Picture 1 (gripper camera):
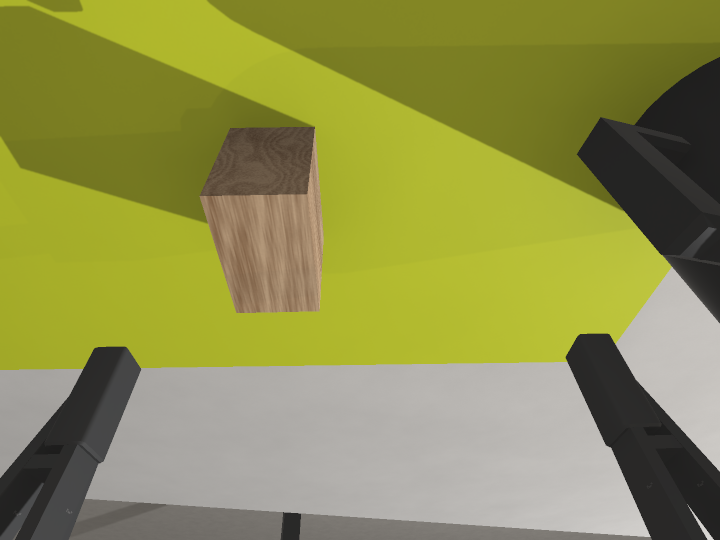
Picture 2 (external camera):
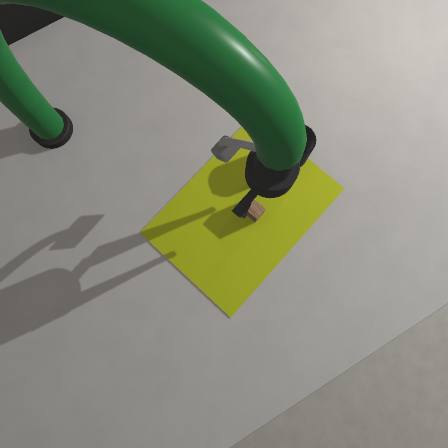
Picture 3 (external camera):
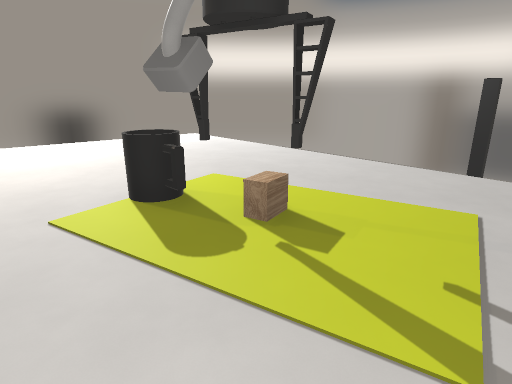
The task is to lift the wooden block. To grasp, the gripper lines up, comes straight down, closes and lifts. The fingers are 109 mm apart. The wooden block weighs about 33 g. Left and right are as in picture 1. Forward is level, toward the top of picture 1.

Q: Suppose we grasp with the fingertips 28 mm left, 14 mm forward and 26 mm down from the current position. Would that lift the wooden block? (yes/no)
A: no
